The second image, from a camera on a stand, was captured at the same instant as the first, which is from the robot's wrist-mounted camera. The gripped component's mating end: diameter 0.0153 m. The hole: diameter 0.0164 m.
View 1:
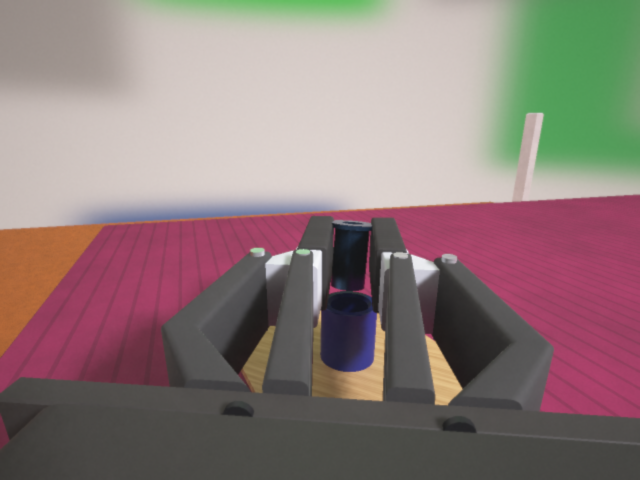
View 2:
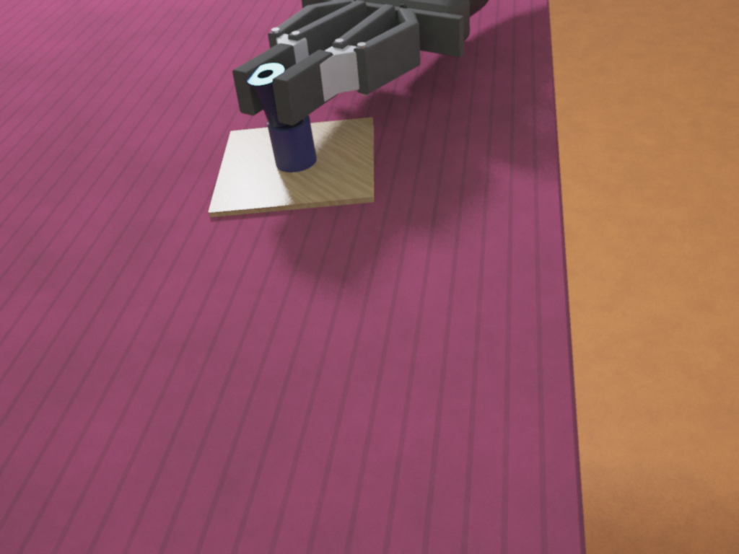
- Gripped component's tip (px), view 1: (347, 286)
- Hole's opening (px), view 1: (349, 302)
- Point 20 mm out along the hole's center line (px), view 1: (351, 259)
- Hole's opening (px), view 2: (288, 120)
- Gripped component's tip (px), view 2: (281, 118)
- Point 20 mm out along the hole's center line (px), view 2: (281, 88)
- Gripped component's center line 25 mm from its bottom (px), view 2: (267, 80)
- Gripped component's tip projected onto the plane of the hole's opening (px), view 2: (282, 126)
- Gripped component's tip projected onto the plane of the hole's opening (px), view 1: (347, 295)

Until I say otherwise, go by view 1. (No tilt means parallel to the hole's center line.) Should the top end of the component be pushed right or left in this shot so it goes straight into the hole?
Left.

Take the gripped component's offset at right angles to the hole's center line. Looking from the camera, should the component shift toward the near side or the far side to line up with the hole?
Near side

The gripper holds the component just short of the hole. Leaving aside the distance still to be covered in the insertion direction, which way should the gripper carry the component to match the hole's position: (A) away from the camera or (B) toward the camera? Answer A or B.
B

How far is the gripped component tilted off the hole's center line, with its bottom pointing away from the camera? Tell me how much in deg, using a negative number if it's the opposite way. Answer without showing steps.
-8

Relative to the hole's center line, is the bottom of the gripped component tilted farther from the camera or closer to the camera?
Closer

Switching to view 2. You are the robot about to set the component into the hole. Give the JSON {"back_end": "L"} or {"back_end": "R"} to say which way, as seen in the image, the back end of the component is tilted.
{"back_end": "L"}
